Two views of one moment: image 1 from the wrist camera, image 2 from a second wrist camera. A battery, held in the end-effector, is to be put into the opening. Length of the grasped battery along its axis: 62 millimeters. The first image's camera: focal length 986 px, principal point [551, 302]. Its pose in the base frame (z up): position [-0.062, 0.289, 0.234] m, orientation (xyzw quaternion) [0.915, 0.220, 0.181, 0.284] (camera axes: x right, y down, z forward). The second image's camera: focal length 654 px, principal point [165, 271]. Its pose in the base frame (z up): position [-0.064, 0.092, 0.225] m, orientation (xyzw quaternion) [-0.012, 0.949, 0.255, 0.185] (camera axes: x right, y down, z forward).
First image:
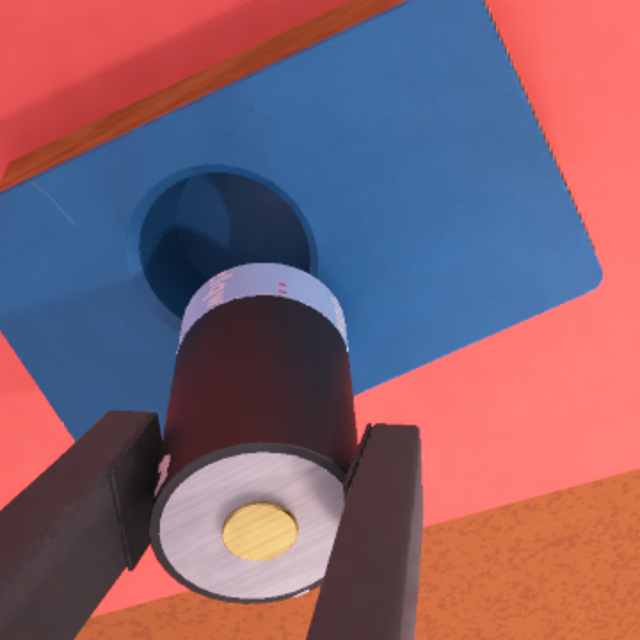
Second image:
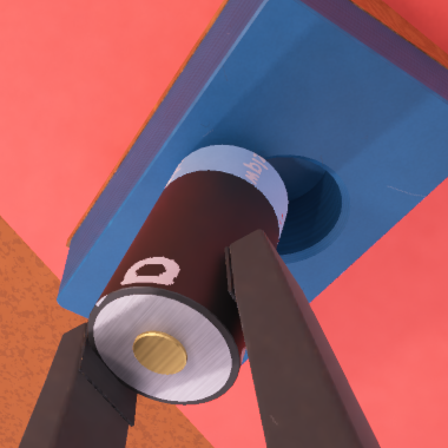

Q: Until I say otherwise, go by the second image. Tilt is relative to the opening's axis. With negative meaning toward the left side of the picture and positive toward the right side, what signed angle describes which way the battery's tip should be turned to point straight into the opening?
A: -14°
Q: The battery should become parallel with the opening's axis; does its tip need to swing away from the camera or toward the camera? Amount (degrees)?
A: 6° toward
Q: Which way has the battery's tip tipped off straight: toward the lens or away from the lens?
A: Away from the lens, by 6°.
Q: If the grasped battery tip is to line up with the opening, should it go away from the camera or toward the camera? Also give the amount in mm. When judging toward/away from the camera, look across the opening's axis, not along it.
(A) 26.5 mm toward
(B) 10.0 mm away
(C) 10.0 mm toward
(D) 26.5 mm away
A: B
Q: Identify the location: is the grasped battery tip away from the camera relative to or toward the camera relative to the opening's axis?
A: Toward
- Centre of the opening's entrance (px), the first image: [222, 257]
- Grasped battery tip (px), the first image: [265, 332]
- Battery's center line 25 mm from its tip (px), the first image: [263, 399]
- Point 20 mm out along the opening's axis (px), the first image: [196, 286]
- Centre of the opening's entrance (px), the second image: [280, 213]
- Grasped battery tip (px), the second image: [228, 198]
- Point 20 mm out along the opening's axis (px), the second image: [286, 259]
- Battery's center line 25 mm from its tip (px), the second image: [205, 250]
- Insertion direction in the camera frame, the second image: [0.05, -0.67, 0.74]
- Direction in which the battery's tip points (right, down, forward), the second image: [0.30, -0.59, 0.75]
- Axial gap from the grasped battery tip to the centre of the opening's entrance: 4.2 mm
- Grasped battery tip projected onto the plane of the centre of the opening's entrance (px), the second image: [227, 190]
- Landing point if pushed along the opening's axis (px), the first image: [269, 325]
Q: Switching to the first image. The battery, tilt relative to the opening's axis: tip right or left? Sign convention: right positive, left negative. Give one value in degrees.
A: -10
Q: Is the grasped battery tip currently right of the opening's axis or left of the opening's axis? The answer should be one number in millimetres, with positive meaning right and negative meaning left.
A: 8.3
